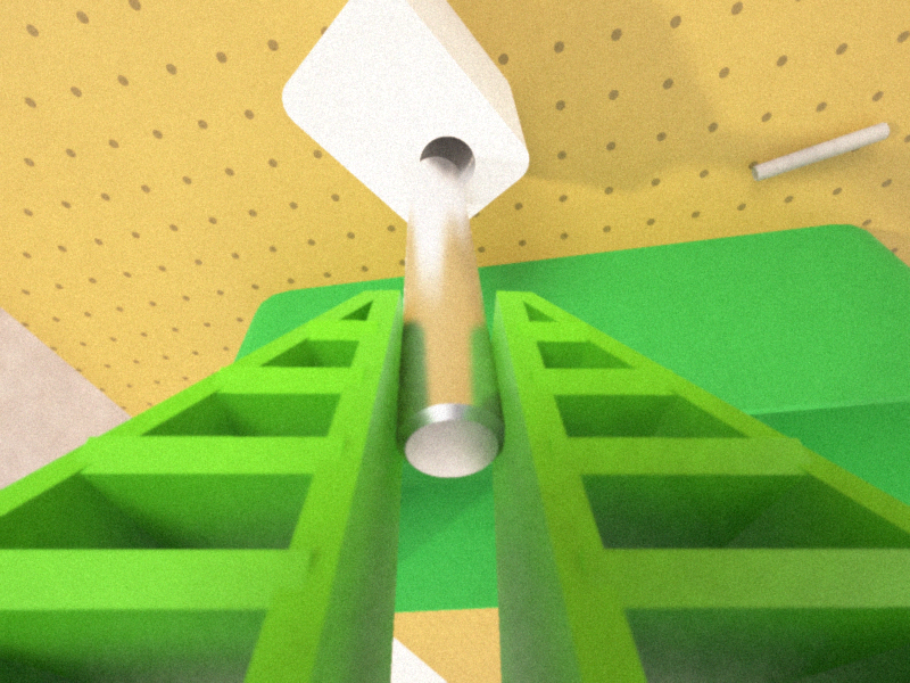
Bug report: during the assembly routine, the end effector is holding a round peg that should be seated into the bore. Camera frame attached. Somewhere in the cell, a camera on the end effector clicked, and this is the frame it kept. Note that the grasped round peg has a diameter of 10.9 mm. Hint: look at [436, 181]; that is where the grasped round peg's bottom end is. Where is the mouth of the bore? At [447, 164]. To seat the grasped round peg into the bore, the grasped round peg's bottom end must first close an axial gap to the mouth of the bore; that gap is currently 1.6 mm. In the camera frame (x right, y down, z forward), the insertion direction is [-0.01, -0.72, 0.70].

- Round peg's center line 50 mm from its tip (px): [444, 325]
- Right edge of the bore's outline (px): [475, 165]
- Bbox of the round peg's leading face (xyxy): [415, 160, 456, 201]
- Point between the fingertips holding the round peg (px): [448, 333]
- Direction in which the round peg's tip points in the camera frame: [-0.05, -0.64, 0.77]
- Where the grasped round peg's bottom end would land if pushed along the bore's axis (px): [436, 177]
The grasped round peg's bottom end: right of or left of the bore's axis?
Left
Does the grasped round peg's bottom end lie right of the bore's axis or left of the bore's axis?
Left
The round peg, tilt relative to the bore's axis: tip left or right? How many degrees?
Left, 2 degrees
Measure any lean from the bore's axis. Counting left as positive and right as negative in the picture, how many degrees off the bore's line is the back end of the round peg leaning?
-2°
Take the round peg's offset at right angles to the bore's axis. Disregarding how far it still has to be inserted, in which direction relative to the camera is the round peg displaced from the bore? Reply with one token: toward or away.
away
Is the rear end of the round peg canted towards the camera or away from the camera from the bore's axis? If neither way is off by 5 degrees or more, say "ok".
Towards
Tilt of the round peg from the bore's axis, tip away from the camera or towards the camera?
Away
